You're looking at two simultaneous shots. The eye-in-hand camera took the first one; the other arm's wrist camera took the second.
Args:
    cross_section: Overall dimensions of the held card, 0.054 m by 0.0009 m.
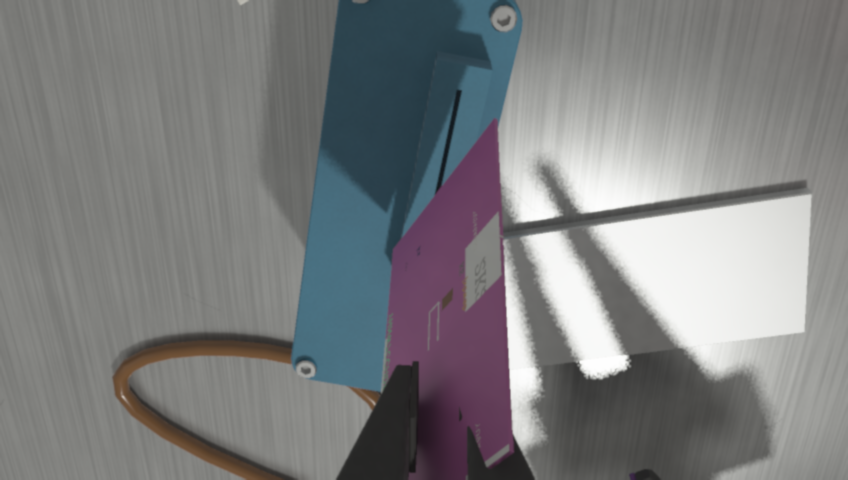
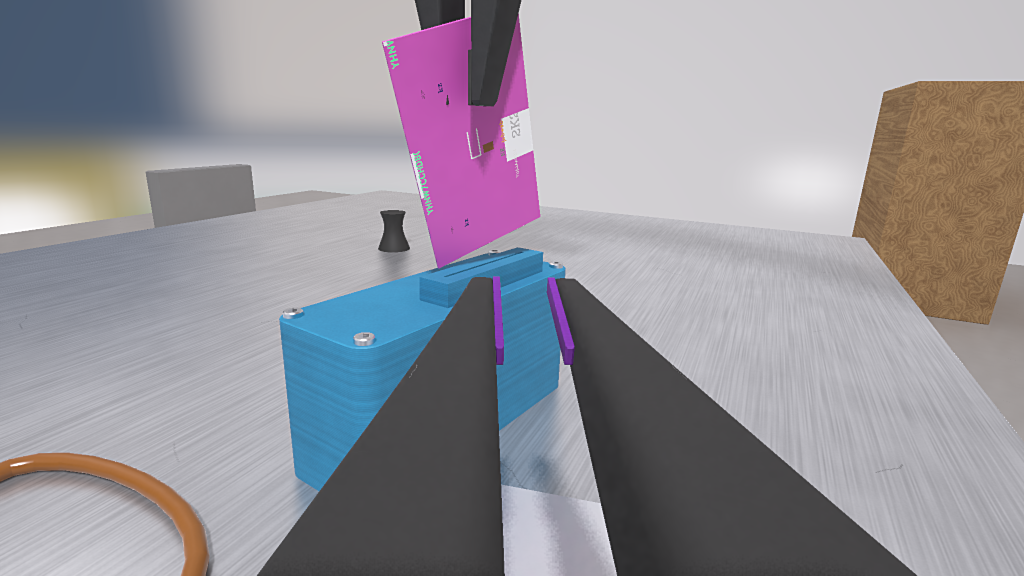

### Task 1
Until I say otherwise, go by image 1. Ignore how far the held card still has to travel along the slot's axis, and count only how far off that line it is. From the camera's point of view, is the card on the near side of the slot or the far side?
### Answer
The near side.
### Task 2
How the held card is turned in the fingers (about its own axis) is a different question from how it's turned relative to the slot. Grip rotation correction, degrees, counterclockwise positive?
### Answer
+28°
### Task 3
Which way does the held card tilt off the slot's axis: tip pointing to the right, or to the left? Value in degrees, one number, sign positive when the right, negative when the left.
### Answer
0
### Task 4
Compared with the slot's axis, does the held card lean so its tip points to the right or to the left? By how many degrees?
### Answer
0°
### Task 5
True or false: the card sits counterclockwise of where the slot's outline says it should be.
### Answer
False.
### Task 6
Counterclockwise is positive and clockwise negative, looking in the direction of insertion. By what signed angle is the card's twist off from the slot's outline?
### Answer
-18°
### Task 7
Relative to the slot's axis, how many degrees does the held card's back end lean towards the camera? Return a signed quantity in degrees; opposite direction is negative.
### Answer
-21
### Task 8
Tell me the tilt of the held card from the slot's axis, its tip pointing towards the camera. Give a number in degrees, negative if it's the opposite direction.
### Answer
21
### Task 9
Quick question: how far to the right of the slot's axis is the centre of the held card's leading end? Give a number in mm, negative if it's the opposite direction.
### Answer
0.5
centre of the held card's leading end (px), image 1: (440, 189)
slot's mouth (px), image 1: (439, 185)
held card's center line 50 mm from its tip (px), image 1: (435, 349)
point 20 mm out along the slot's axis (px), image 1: (438, 216)
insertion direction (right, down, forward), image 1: [0.03, -0.45, 0.89]
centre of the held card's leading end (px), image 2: (491, 241)
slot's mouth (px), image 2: (487, 263)
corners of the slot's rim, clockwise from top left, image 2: (444, 276), (520, 252), (522, 252), (447, 276)
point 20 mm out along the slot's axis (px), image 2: (488, 216)
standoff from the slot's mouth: 9.0 mm
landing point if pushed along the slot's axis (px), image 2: (491, 262)
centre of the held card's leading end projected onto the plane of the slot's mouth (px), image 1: (440, 176)
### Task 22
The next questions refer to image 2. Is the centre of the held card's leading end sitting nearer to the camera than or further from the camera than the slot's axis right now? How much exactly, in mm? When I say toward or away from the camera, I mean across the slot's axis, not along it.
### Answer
further, 2.2 mm
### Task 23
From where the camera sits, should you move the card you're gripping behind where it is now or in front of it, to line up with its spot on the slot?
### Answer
In front
